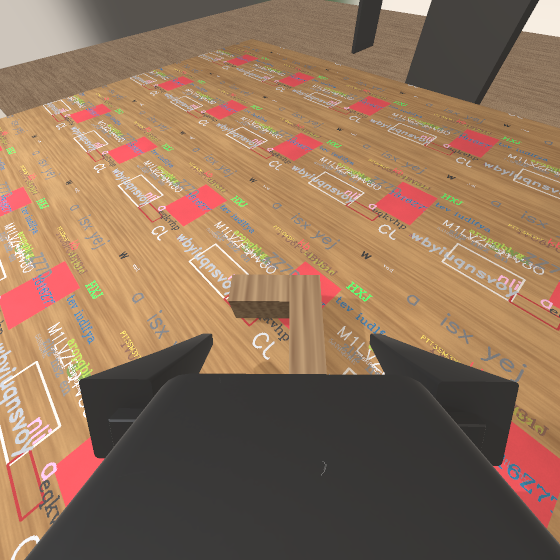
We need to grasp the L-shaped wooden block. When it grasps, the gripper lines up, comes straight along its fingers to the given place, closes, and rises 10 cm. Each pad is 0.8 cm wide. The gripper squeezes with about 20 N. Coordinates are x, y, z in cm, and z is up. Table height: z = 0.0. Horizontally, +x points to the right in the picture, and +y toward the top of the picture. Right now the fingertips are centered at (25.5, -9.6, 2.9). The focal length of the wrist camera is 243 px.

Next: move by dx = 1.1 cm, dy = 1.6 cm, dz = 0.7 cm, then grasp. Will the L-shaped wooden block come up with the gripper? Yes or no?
No

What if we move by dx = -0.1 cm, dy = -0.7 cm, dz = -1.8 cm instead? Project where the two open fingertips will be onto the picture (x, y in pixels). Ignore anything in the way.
(216, 357) and (362, 358)

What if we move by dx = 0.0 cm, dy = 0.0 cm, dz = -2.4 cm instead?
(222, 350) and (360, 351)
